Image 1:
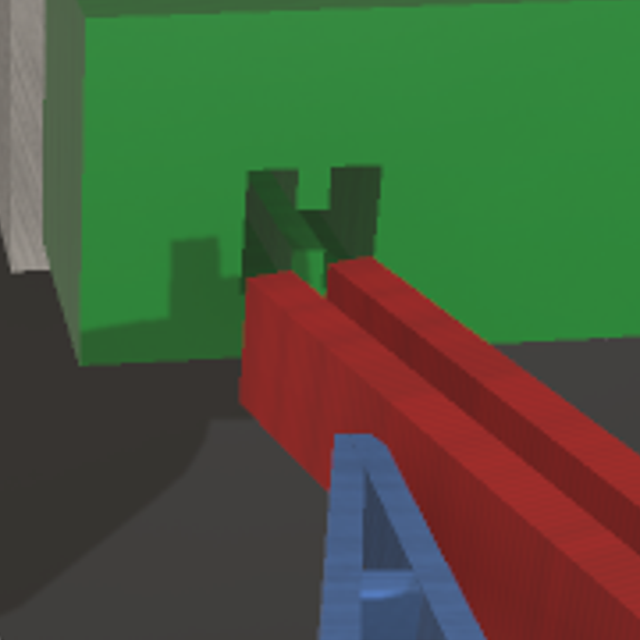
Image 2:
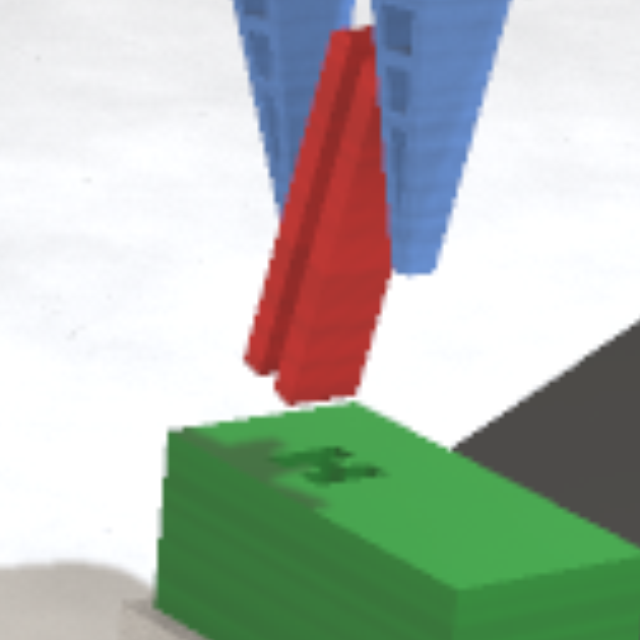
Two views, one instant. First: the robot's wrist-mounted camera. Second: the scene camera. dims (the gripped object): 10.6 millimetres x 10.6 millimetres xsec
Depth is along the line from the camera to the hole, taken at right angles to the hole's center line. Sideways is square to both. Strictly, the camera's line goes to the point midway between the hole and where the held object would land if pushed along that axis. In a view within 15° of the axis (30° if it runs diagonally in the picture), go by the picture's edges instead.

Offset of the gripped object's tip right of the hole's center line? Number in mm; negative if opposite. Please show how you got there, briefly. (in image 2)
Tip at [298, 382], hole at [327, 465]
Gap along the axis ≈ 10.5 mm
Pushed straight in, it lands at [291, 460]
Its miss has a component of 35.9 px left
Scale that way ≈ 7.88 px/mm
Offset = 35.9 / 7.88 = 4.6 mm
=> -4.6

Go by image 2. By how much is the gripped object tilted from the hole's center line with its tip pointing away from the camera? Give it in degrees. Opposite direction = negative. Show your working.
If it were straight, the gripped object would be seen about 72° from end-on
It's seen about 60° from end-on
Its tail end leans 72 - 60 = 12° closer to the camera, so its tip points farther from the camera
=> 12

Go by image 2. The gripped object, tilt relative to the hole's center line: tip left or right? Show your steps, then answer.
Tip at [298, 382]
30 mm back along its center line: [355, 177]
If it were straight, that would be at [319, 152]
The difference has a component of 38.2 px right
At about 8.11 px/mm, that's 38.2 / 8.11 = 4.7 mm
Its tail end leans asin(4.7 / 30) = 9° that way, so its tip points left
=> left

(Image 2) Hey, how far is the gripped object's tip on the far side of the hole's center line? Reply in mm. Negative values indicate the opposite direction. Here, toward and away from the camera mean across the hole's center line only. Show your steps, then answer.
Image 2: tip at [298, 382], hole at [327, 465]
Image 1: tip at [300, 325], hole at [310, 230]
Let g be the gap along the axis, d the offset away from image 2's camera, and s the offset to the right in image 2
s ≈ -4.6 mm
In image 2 it looks 10.1 mm out along the axis: 0.94 g + 0.33 d = 10.1
In image 1 it looks 5.7 mm out along the axis: 0.49 g - 0.82 d - 0.28 s = 5.7
Solving: g = 10.4 mm, d = 0.9 mm
=> 0.9
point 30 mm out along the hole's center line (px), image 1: [435, 421]
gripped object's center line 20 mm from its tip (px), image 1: [453, 458]
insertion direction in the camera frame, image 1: [-0.10, -0.40, 0.91]
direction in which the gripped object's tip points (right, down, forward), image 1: [-0.35, -0.38, 0.86]
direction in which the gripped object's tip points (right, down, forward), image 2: [-0.24, 0.80, 0.55]
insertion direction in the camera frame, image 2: [-0.09, 0.92, 0.38]
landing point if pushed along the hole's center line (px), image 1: [266, 265]
